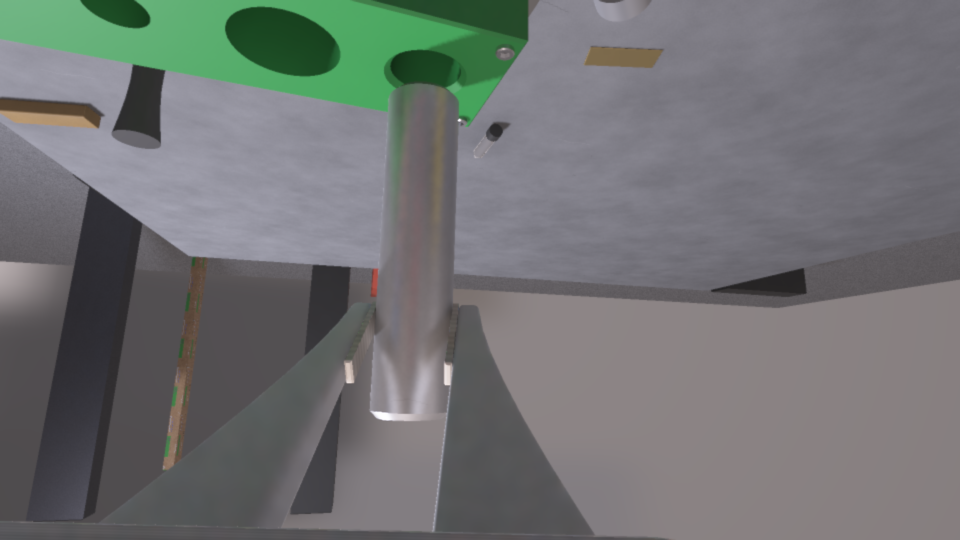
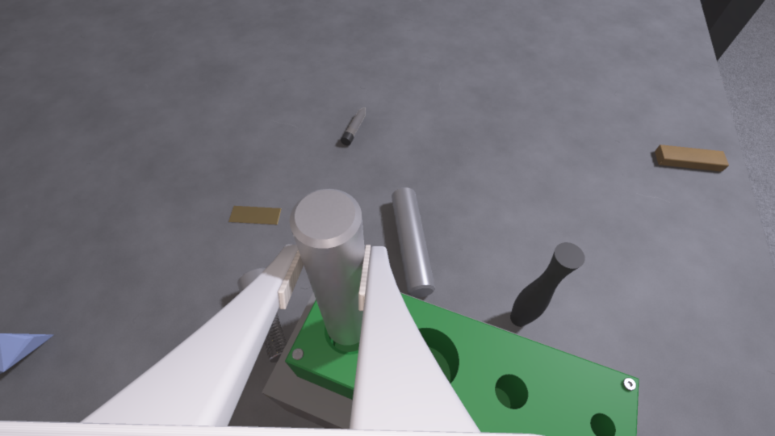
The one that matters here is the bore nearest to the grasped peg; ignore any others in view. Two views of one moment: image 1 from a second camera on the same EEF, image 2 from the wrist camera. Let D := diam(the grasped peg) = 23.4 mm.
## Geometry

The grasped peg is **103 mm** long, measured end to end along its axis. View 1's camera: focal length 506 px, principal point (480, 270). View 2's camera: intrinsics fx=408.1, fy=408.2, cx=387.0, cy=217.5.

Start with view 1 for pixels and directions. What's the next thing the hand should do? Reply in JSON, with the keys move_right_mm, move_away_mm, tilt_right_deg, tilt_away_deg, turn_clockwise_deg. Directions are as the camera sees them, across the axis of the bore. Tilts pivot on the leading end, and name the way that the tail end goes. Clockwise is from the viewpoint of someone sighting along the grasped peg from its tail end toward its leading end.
{"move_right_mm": 0.0, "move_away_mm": 0.2, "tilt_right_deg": 0, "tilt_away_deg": -1, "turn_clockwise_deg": 0}
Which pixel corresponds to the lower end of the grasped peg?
(424, 97)
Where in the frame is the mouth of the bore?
(425, 75)
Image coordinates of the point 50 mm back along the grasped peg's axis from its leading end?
(417, 242)
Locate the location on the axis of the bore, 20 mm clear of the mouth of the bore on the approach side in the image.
(423, 130)
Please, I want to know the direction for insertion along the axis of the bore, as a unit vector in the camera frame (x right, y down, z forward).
[0.02, -0.98, 0.21]
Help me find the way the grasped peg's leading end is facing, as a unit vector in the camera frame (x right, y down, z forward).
[0.02, -0.98, 0.19]
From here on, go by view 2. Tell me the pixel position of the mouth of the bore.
(349, 328)
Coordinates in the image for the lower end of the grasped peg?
(348, 324)
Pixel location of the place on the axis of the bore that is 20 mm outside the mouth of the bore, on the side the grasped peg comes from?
(346, 316)
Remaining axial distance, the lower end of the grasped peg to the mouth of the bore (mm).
8.2 mm
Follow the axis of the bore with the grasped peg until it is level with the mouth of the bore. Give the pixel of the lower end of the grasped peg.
(349, 329)
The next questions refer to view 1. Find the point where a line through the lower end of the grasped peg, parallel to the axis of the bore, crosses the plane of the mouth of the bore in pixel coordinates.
(425, 75)
